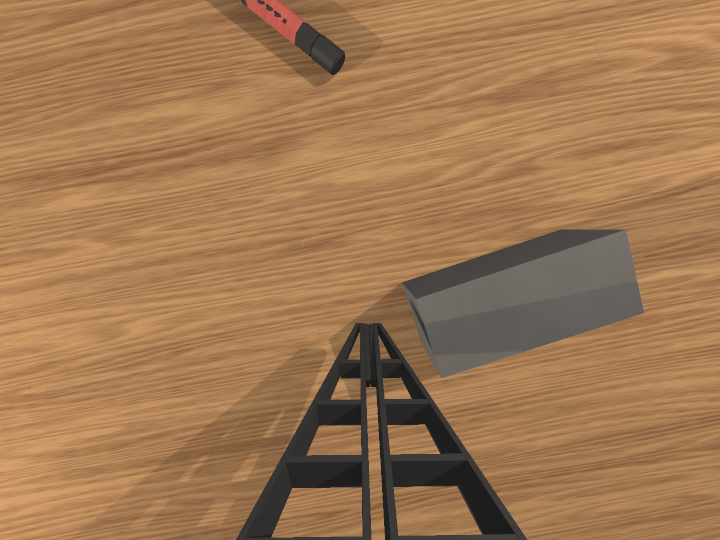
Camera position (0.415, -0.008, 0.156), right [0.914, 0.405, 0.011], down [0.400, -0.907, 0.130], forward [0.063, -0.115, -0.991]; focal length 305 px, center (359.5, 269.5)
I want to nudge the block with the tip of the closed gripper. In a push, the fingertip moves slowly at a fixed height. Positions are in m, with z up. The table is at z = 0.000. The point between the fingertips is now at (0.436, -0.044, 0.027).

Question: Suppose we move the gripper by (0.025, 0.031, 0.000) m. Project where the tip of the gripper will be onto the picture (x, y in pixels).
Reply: (451, 286)

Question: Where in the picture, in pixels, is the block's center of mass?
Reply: (507, 295)

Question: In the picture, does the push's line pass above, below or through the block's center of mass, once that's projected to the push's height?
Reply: Above it

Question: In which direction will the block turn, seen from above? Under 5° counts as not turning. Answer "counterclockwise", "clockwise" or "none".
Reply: clockwise

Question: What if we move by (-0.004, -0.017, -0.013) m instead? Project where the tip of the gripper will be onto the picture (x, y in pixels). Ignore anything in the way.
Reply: (345, 345)

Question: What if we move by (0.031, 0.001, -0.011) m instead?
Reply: (427, 343)
